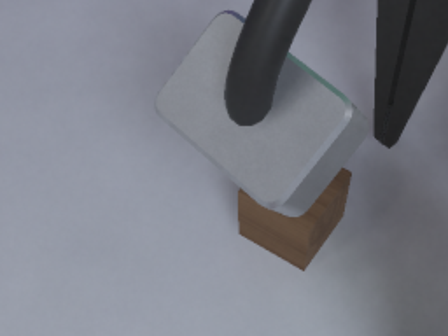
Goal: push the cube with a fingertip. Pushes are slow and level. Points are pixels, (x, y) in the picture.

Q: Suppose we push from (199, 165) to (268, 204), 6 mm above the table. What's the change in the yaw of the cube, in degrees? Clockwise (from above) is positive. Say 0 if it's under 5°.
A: 0
